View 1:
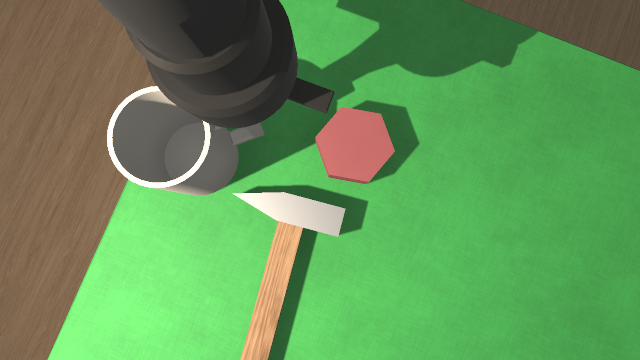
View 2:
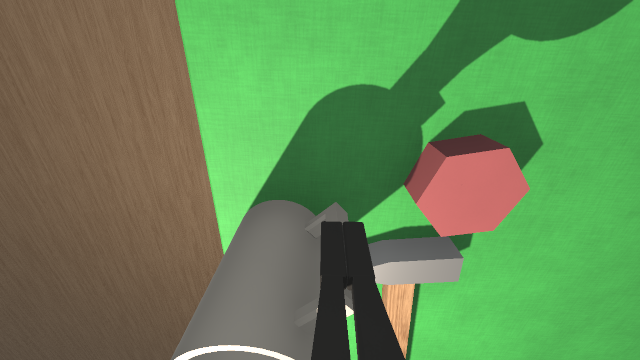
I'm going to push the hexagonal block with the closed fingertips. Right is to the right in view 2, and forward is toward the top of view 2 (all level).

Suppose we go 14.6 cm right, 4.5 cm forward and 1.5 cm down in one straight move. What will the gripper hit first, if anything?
Nothing
